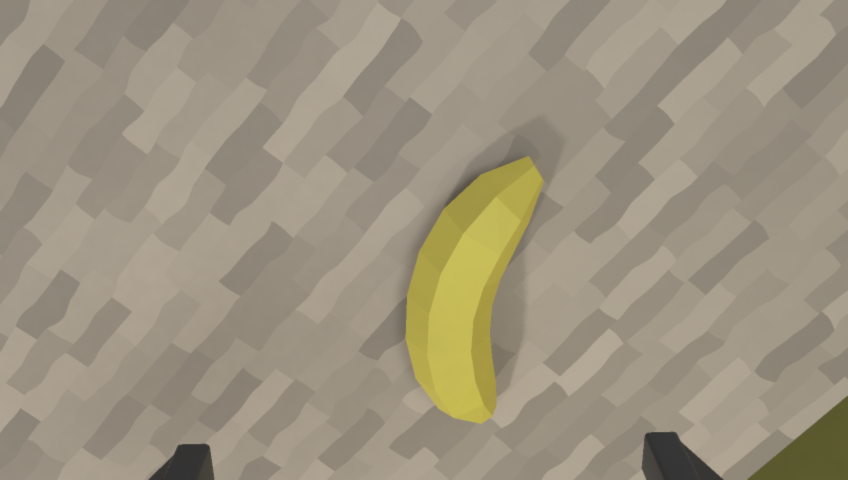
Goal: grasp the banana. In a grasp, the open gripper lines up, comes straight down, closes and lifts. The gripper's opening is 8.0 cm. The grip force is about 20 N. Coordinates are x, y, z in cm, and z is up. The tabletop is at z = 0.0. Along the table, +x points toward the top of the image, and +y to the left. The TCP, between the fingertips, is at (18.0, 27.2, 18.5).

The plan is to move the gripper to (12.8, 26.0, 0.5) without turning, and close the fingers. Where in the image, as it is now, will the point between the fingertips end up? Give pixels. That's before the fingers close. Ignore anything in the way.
(448, 293)

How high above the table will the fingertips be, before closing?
0.5 cm

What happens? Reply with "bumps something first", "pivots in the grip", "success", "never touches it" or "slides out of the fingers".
success
